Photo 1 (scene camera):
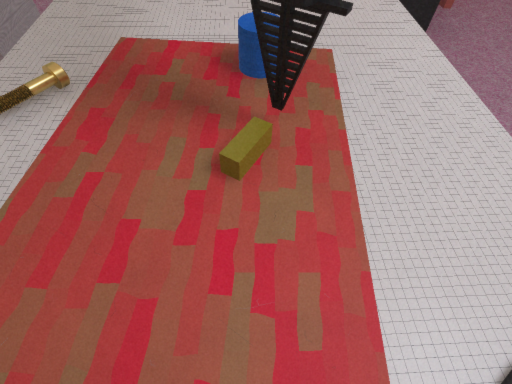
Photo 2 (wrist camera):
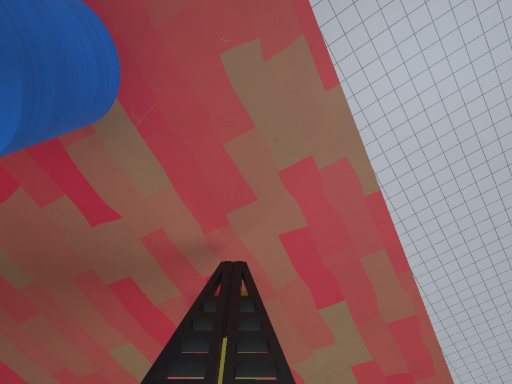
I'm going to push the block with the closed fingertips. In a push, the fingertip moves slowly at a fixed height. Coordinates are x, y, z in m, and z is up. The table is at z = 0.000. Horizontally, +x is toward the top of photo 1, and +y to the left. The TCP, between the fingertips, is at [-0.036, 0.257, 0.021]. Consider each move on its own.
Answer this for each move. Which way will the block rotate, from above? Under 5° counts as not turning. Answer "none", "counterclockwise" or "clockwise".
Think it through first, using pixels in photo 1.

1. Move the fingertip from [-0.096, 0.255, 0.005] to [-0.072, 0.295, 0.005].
Center of mass: [247, 147]
Path: [280, 155] to [244, 139]
Looking along the push, its line passes 0.017 m right of the center of mass.
Pushing on the right turns it counterclockwise.
Answer: counterclockwise

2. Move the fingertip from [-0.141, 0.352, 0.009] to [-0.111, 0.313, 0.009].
Center of mass: [247, 147]
Path: [182, 185] to [225, 162]
The line of the push goes through the center of mass.
That leaves almost no lever to turn it.
Answer: none
